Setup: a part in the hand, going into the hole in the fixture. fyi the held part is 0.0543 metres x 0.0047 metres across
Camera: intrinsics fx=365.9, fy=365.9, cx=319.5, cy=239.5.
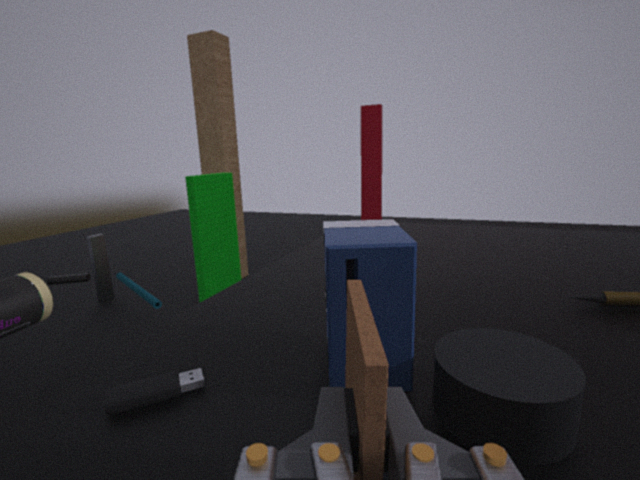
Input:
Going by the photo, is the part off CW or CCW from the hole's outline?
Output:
It's off 2° CW.
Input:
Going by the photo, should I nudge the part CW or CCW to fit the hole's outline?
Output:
Nudge it 2° CCW.
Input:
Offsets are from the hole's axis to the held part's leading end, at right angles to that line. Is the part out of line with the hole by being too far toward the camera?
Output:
Yes
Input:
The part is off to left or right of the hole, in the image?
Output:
Left
